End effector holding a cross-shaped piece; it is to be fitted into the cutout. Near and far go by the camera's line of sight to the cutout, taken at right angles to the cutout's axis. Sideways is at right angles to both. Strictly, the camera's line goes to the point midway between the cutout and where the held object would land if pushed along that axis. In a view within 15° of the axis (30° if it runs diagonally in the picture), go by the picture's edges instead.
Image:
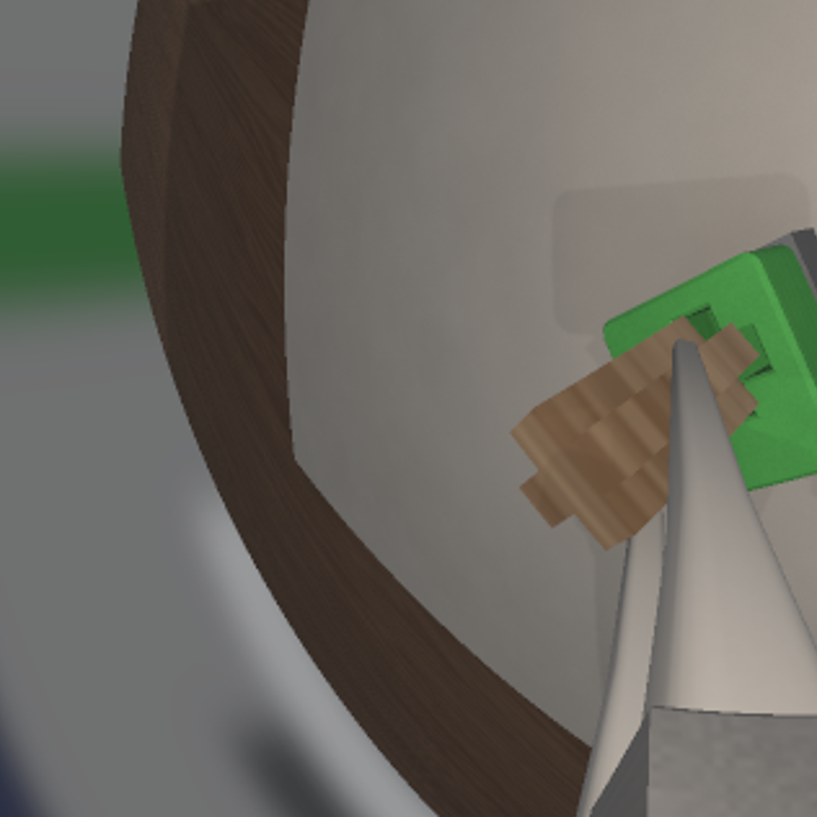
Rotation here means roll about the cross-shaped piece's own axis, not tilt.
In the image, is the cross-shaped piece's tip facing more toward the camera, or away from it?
Away
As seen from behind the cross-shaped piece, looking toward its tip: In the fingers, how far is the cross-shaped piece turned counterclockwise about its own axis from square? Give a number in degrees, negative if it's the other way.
-29
